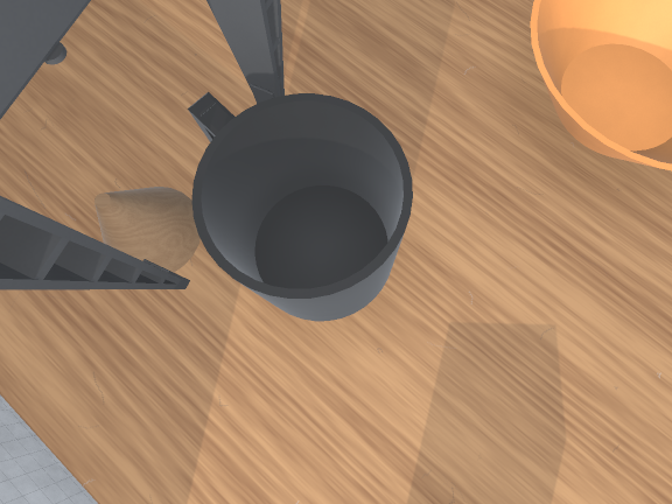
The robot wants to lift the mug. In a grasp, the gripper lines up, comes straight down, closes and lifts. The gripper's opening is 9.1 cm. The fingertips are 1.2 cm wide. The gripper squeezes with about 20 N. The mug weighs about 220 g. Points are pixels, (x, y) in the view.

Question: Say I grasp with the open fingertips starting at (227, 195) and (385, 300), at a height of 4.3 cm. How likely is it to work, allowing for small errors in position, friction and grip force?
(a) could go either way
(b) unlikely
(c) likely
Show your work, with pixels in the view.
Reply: Way in: clear.
The fingers overlap it by 4.2 cm from their tips.
Width at the pads: 8.1 cm
Once gripped, the pads press on it head-on.
Weight: about 220 g
Center of mass: (307, 221), 1.4 cm horizontally from the middle of where it's gripped
The pads can hold that.
Answer: c
